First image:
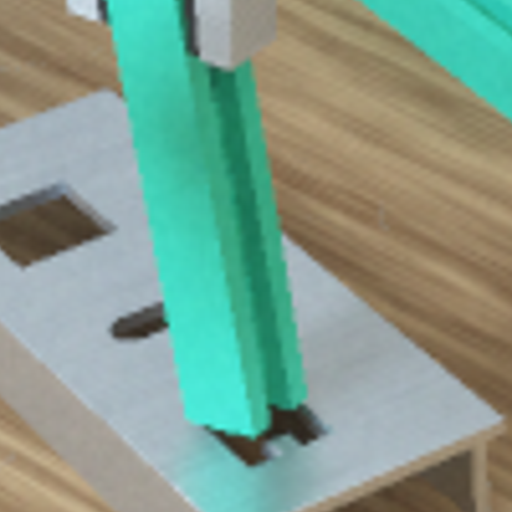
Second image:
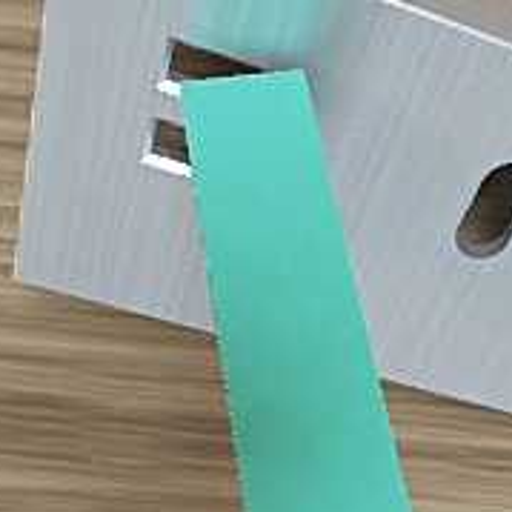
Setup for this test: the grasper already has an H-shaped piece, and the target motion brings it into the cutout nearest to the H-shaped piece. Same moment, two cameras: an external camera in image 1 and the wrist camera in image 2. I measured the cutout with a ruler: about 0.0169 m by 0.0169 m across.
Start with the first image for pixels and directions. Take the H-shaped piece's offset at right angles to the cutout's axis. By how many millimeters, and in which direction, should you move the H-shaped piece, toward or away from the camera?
2 mm toward the camera
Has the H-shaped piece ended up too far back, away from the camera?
Yes
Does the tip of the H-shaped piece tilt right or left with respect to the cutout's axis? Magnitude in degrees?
Right, 5°
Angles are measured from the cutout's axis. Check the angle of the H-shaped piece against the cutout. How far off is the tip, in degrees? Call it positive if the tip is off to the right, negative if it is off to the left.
+5°
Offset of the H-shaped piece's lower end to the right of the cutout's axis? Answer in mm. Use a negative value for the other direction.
-3
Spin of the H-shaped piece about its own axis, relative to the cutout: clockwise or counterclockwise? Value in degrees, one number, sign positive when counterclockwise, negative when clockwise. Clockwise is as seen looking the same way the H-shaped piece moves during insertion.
20
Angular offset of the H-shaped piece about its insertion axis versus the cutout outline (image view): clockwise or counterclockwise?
counterclockwise
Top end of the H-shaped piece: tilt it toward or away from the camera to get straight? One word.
toward
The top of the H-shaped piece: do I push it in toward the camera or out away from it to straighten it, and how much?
In toward the camera, 9 degrees
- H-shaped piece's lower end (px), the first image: (248,413)
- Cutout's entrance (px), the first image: (265,425)
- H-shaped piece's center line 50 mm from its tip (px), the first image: (203,163)
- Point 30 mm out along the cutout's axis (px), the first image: (254,290)
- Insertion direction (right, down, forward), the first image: [0.03, 0.74, 0.67]
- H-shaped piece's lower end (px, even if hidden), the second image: (245,127)
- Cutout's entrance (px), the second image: (222,124)
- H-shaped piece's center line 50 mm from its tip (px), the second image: (301,414)
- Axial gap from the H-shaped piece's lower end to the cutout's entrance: 2 mm
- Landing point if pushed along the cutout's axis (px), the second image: (245,119)
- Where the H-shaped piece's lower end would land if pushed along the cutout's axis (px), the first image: (248,421)
